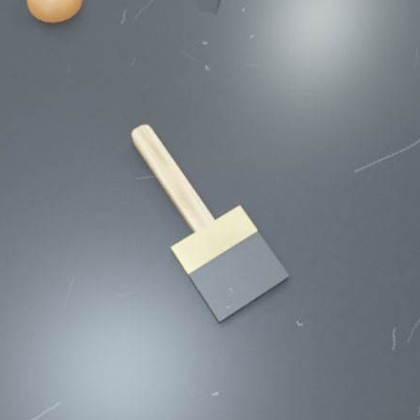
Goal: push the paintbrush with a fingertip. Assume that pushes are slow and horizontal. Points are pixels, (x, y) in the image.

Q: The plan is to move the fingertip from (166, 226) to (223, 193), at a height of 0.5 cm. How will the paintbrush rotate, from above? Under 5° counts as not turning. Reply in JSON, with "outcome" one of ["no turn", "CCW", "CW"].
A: {"outcome": "CW"}
